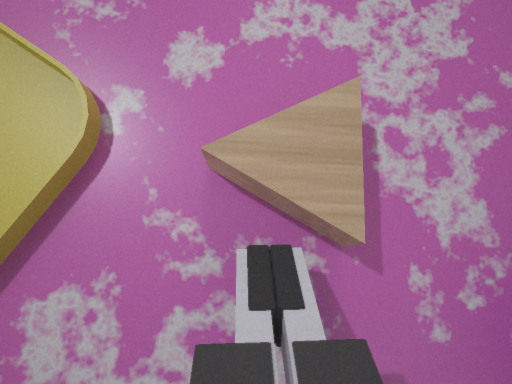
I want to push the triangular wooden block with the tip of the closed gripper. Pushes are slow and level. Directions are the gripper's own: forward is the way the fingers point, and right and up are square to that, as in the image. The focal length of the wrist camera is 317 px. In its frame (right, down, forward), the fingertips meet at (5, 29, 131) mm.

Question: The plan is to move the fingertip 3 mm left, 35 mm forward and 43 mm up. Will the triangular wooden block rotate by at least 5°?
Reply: Yes.

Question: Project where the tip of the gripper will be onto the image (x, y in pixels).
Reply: (258, 135)

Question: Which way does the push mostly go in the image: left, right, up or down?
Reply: up
